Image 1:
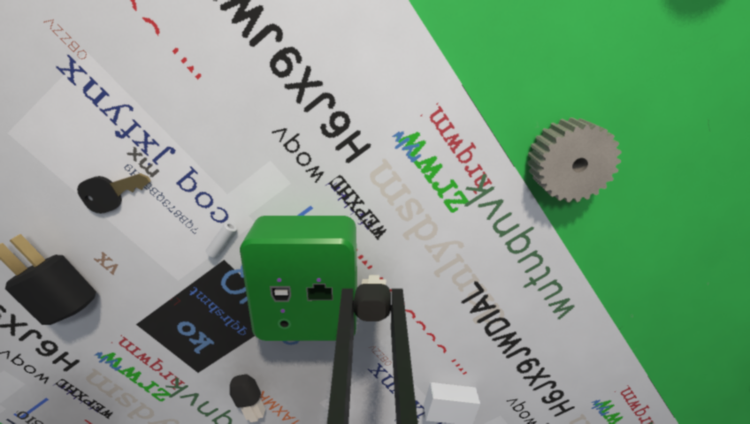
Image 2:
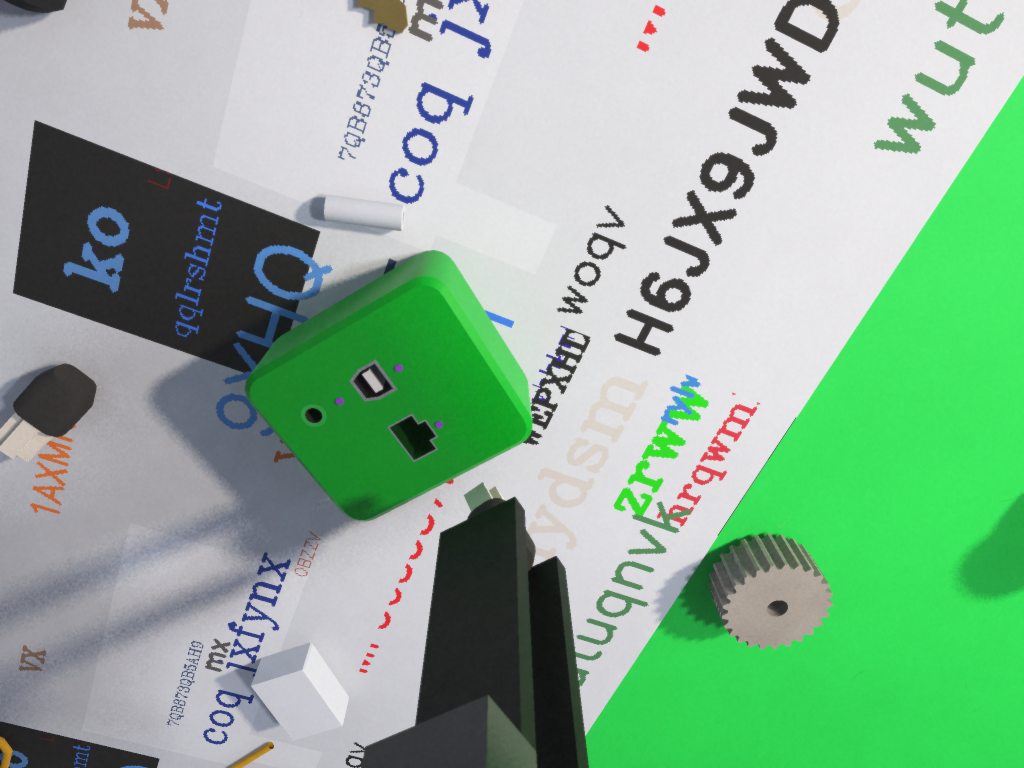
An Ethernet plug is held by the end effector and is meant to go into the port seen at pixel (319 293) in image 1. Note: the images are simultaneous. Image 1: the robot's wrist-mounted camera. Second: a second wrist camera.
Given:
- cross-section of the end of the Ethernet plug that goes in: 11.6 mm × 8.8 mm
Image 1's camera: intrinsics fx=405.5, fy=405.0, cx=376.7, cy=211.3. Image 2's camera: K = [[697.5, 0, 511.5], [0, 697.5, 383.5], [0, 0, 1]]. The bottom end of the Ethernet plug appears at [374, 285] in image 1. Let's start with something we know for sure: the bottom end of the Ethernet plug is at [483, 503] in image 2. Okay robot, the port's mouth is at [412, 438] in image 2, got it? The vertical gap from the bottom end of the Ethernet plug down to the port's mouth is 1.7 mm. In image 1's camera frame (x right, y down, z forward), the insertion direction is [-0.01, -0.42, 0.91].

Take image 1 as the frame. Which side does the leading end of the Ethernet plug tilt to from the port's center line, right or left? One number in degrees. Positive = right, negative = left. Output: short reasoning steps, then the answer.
Leading end at [374, 285]
30 mm back along its center line: [371, 308]
If it were straight, that would be at [374, 326]
The difference has a component of 4.6 px left
At about 2.33 px/mm, that's 4.6 / 2.33 = 2.0 mm
Its rear end leans asin(2.0 / 30) = 4° that way, so its leading end points right
Answer: 4
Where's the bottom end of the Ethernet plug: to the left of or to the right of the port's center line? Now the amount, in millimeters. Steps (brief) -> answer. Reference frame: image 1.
Leading end at [374, 285], port at [319, 293]
Gap along the axis ≈ 1.7 mm
Pushed straight in, it lands at [374, 283]
Its miss has a component of 53.1 px right
Scale that way ≈ 1.99 px/mm
Offset = 53.1 / 1.99 = 26.7 mm
Answer: 26.7 mm right
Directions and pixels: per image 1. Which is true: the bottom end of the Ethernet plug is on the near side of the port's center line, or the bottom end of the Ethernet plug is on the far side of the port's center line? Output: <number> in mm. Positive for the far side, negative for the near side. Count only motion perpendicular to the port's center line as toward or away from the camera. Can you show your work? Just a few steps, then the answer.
Image 1: leading end at [374, 285], port at [319, 293]
Image 2: leading end at [483, 503], port at [412, 438]
Let g be the gap along the axis, d the offset away from image 1's camera, and s the offset to the right in image 1
s ≈ 26.7 mm
In image 1 it looks -8.5 mm out along the axis: 0.6 g + 0.8 d - 0.08 s = -8.5
In image 2 it looks 23.4 mm across the axis (right is positive): -0.8 d + 0.61 s = 23.4
Solving: g = 1.2 mm, d = -8.9 mm
Answer: -8.9
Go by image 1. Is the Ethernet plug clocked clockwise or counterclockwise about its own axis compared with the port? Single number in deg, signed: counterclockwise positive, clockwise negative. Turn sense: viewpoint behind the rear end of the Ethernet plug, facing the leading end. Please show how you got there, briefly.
Across its leading end, its midline runs from [362, 285] to [385, 285]
Matched to the port, that would run from [362, 285] to [385, 285]
So it's rolled about 0°
Answer: 0
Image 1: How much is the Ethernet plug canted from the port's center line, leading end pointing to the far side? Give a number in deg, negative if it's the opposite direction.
16
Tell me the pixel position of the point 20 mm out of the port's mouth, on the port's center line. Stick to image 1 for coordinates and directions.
[314, 320]
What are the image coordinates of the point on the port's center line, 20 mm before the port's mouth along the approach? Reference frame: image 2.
[404, 477]
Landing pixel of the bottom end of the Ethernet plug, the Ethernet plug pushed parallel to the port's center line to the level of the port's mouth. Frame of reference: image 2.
[483, 499]
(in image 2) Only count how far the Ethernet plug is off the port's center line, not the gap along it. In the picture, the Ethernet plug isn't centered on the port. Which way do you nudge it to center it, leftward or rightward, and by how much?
Leftward, 21.6 mm
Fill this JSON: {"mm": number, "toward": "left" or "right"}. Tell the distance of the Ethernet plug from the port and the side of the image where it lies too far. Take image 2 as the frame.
{"mm": 21.6, "toward": "right"}
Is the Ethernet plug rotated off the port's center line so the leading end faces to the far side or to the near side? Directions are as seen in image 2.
far side
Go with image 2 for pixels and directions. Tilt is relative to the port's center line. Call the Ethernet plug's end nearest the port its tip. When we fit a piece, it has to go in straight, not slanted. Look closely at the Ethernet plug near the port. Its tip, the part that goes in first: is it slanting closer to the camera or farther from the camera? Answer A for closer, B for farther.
B
